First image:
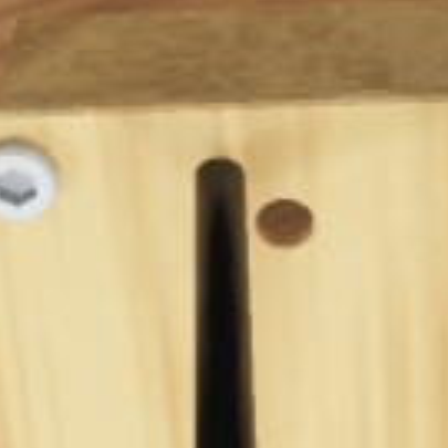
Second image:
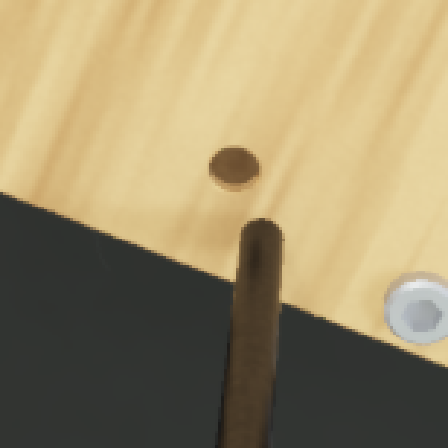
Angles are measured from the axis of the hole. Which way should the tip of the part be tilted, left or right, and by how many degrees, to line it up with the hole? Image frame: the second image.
Left, 1.5 degrees
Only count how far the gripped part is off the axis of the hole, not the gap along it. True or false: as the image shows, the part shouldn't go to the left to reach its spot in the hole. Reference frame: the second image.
False
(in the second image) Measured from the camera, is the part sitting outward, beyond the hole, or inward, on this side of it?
Outward
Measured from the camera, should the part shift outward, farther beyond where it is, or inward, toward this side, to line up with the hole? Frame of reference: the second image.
Inward
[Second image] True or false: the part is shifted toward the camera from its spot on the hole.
False
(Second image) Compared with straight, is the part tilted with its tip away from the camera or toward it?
It's tilted with its tip away from the camera.
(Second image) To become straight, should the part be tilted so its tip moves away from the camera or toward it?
It should be tilted so its tip moves toward the camera.
